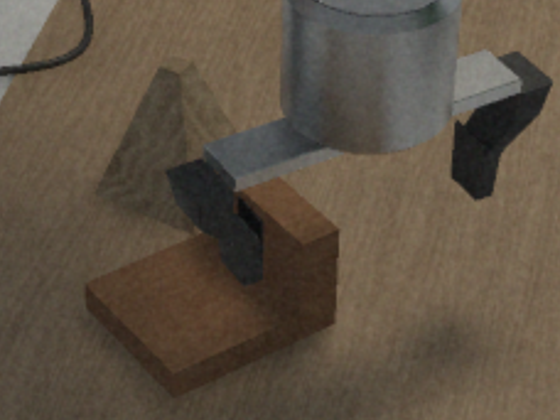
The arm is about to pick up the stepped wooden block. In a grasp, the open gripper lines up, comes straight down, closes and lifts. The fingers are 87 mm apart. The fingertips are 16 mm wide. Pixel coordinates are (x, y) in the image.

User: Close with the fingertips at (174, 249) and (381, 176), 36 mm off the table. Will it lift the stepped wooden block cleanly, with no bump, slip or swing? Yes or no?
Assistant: Yes
